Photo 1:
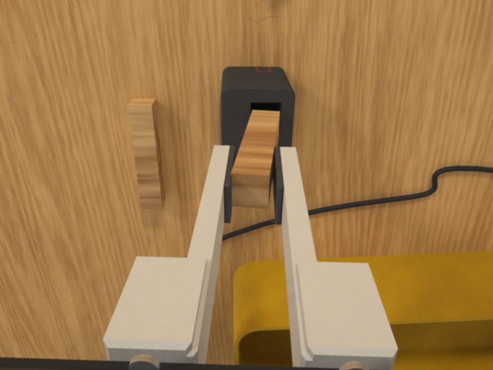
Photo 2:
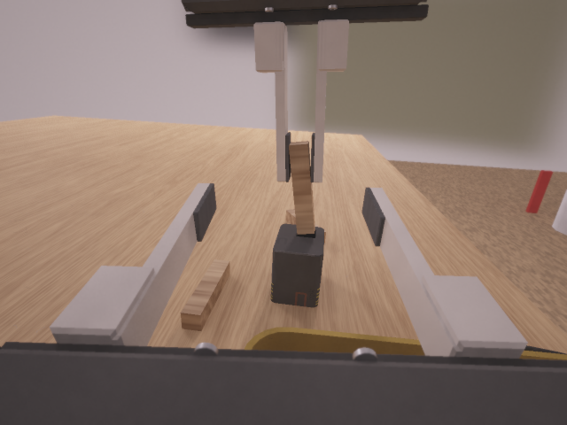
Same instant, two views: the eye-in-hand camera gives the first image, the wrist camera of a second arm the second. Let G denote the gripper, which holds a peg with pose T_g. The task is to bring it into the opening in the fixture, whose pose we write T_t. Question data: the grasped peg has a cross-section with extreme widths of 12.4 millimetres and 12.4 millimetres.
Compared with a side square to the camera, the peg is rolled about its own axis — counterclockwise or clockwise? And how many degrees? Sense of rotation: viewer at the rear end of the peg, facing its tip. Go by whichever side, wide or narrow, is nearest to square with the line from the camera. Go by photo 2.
Unclear from this view: probably between 23 degrees clockwise and 5 degrees counterclockwise. A closer look or another angle would help.
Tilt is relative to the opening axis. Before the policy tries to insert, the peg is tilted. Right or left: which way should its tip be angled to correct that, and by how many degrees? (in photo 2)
Left, 9 degrees
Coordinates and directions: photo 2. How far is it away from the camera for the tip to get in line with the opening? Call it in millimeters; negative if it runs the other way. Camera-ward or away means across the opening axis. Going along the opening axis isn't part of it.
1.9
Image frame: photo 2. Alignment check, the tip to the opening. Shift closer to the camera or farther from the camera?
farther
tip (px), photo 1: (265, 123)
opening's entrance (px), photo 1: (265, 117)
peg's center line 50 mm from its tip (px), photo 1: (254, 172)
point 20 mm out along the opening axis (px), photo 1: (269, 133)
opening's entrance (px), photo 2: (306, 233)
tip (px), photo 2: (306, 230)
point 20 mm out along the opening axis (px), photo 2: (308, 208)
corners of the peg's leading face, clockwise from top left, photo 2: (298, 227), (315, 226), (314, 233), (297, 234)
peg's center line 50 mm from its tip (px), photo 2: (300, 163)
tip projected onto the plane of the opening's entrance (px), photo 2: (305, 234)
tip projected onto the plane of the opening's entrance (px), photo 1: (265, 121)
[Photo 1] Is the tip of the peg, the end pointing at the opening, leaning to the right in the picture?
Yes
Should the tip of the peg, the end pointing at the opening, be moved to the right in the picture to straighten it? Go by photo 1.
No
